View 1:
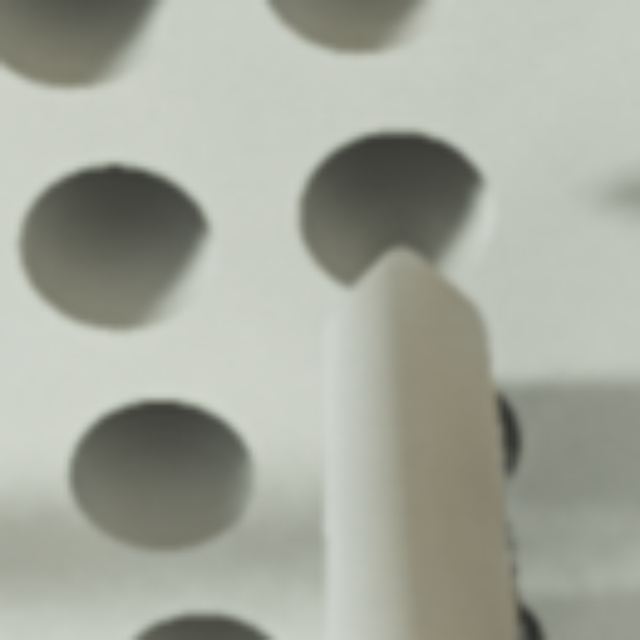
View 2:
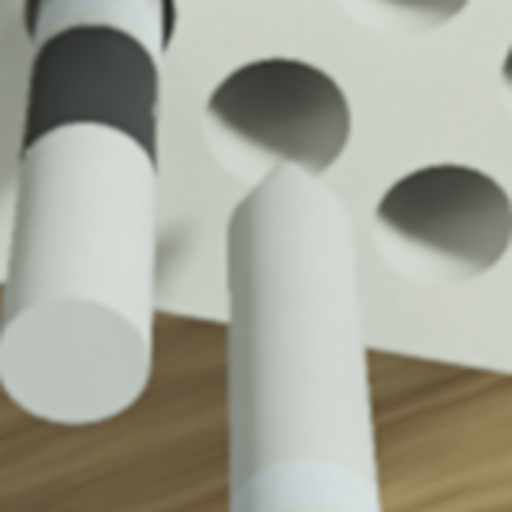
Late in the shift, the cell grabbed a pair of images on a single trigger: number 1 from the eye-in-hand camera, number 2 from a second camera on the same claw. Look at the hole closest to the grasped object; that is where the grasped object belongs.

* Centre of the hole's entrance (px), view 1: x=395, y=215
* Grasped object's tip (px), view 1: x=401, y=266
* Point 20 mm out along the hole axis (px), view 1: x=405, y=381
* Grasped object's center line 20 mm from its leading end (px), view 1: x=411, y=441
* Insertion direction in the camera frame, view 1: [-0.05, -0.57, 0.82]
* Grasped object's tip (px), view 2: x=286, y=175
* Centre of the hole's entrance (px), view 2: x=277, y=122
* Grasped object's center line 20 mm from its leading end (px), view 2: x=293, y=304
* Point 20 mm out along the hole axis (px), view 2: x=283, y=244
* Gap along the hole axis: 7.8 mm
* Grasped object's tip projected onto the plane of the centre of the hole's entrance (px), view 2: x=284, y=129
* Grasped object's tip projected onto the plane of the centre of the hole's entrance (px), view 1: x=397, y=204
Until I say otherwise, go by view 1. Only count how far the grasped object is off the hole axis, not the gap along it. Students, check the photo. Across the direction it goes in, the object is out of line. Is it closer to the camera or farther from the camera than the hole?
Closer
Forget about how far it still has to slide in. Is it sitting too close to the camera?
Yes
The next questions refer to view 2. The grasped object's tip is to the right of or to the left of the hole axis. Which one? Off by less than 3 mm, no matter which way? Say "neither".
neither
